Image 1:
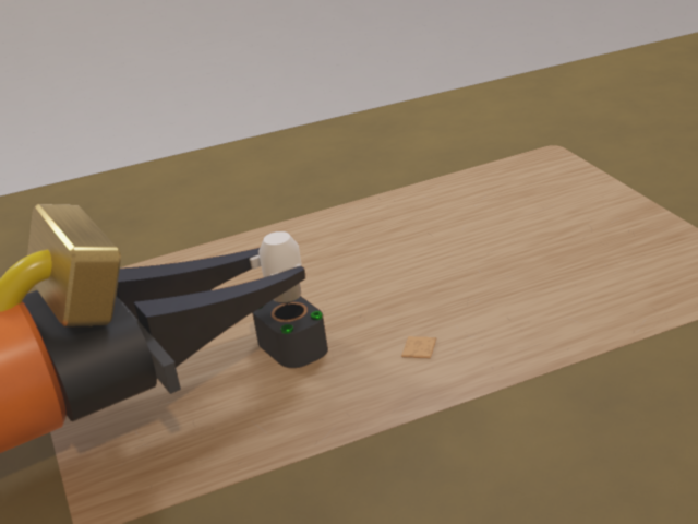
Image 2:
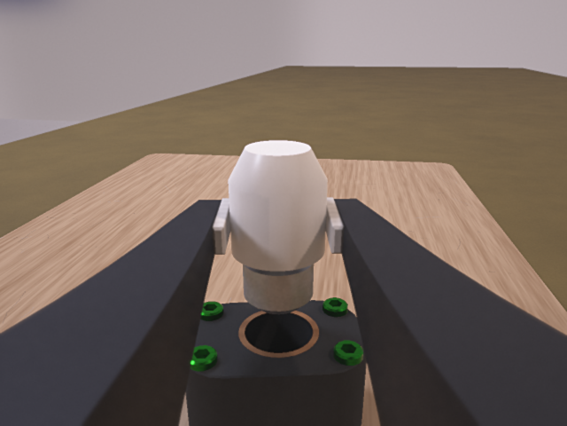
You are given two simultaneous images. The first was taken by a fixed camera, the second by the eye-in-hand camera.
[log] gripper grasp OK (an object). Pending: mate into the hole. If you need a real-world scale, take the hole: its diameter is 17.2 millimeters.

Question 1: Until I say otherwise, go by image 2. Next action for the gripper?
It's lined up and straight, so guide it straight in.
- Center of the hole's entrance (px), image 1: (289, 311)
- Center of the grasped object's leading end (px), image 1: (287, 298)
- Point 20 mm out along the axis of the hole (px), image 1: (283, 280)
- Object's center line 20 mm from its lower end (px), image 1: (281, 266)
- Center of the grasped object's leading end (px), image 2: (278, 300)
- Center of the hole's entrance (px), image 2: (278, 330)
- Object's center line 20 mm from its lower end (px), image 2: (278, 224)
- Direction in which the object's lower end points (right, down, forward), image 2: [0.00, 0.93, 0.36]
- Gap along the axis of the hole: 8.7 mm
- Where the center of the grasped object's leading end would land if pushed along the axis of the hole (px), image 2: (278, 330)
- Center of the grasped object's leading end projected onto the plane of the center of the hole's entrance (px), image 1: (289, 311)
